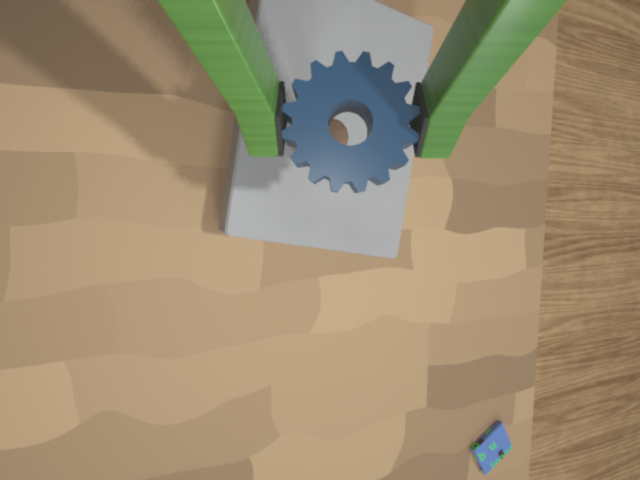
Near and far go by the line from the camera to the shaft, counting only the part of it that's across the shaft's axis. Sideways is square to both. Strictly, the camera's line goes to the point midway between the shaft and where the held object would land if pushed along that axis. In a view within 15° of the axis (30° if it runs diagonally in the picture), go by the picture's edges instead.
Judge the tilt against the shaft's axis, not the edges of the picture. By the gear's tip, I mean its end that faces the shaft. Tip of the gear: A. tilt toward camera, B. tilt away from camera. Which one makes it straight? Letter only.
A
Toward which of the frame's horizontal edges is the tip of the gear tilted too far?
Toward the bottom edge
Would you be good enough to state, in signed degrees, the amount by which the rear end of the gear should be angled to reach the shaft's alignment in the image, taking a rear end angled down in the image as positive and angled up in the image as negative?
+8.0°
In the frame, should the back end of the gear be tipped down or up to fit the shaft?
down
